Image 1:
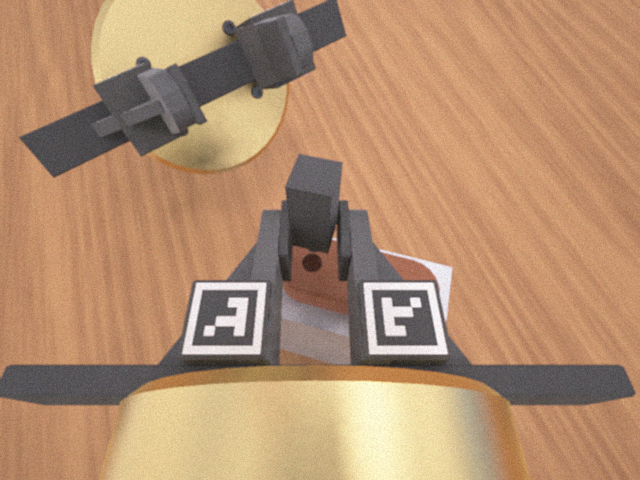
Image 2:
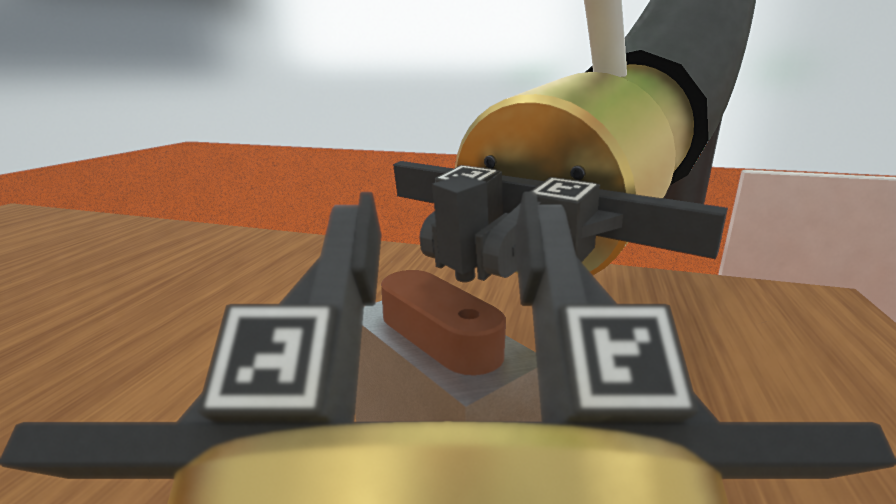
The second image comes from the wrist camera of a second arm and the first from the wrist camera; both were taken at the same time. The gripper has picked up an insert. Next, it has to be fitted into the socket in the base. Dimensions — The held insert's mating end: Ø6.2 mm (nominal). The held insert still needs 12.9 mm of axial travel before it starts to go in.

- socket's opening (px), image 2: [468, 313]
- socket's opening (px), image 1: [312, 262]
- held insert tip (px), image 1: [314, 244]
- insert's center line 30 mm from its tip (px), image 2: [459, 184]
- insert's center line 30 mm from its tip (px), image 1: [314, 175]

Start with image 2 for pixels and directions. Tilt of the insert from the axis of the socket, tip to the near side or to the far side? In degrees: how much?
far side, 6 degrees
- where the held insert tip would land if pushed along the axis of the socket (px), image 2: [464, 314]
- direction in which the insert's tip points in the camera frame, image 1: [0.00, 0.53, 0.85]
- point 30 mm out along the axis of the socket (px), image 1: [311, 220]
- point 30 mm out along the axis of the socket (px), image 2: [470, 224]

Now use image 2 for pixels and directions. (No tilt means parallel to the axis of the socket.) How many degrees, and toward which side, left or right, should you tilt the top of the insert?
4 degrees, right

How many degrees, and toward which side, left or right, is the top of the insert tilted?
4 degrees, left
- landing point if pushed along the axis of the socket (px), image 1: [314, 259]
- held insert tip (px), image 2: [465, 277]

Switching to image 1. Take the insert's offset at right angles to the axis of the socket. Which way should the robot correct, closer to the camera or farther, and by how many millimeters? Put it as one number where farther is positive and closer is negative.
-1.1 mm

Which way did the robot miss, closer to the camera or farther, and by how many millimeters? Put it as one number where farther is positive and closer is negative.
+1.1 mm
